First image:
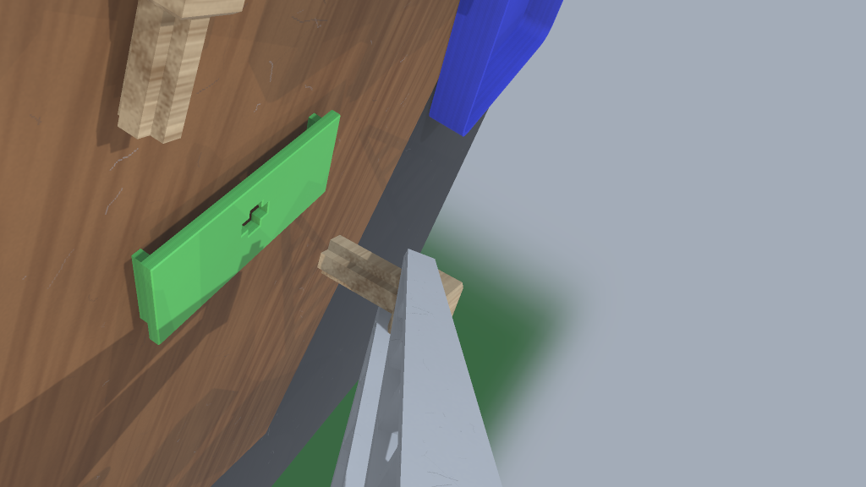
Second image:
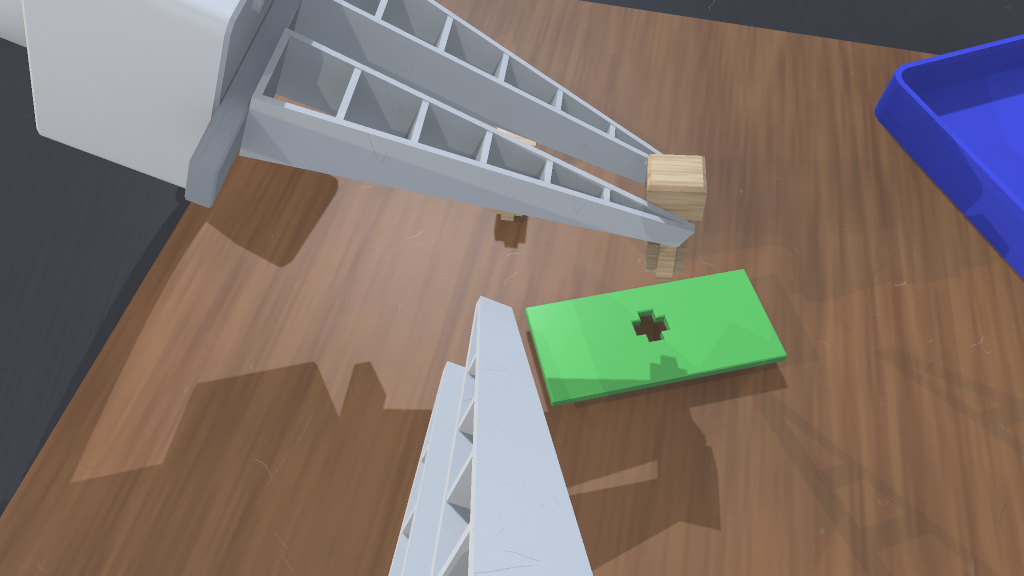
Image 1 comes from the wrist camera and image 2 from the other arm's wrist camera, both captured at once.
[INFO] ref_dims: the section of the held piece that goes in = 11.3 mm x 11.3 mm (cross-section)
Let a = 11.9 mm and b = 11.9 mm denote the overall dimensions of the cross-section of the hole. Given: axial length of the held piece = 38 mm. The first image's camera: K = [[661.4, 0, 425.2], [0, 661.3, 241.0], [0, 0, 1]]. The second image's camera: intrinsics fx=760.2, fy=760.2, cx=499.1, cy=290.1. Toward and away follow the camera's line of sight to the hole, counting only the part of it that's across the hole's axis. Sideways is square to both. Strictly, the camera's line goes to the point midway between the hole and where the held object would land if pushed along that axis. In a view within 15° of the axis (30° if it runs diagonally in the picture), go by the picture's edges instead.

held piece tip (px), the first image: (330, 254)
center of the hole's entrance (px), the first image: (255, 218)
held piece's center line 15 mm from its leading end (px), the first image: (373, 278)
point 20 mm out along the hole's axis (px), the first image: (310, 254)
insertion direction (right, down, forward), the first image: [-0.84, -0.53, 0.15]
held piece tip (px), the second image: (663, 267)
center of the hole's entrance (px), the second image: (651, 325)
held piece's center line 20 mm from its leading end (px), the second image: (670, 220)
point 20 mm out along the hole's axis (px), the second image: (663, 291)
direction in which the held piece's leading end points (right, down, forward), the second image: [0.06, 0.68, 0.73]
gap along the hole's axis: 26.1 mm
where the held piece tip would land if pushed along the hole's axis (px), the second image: (648, 312)
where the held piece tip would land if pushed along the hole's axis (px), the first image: (258, 207)
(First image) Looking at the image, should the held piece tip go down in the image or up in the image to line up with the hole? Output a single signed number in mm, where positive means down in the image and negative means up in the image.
3.3
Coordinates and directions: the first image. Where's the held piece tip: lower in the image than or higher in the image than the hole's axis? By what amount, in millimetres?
3.3 mm higher
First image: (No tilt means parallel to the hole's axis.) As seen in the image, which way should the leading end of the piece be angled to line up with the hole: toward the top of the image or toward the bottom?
top
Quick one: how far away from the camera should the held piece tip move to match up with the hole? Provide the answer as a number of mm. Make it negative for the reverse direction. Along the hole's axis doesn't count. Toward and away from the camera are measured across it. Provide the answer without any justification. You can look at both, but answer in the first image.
3.7
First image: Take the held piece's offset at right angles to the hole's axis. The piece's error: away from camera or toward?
Toward the camera.
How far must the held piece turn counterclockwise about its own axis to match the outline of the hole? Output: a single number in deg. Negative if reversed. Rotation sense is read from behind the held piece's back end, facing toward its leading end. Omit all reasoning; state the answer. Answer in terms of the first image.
21
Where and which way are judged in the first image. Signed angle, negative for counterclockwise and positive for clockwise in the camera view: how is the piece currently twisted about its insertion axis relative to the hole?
21°
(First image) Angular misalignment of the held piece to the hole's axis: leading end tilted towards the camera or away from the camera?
away
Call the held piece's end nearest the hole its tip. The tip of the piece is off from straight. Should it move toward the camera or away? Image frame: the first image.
toward
